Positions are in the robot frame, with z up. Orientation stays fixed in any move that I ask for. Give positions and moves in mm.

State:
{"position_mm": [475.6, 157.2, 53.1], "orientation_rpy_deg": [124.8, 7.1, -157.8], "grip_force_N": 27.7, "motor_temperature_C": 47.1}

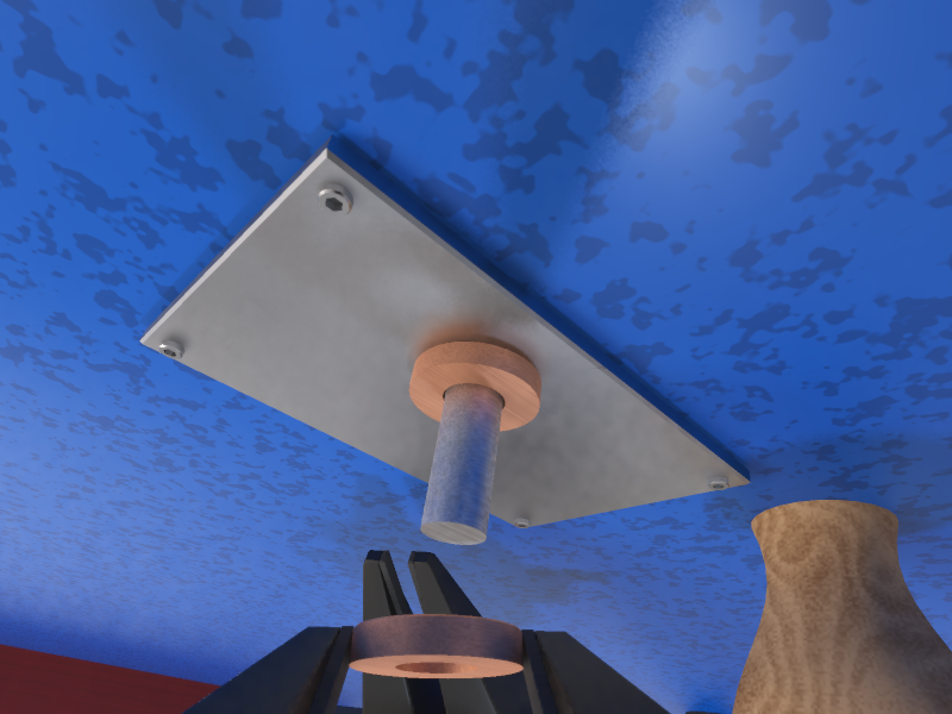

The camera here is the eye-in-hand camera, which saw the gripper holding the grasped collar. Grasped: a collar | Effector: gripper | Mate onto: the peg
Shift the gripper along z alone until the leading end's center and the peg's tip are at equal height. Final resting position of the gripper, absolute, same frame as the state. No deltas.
[475.6, 157.2, 37.3]
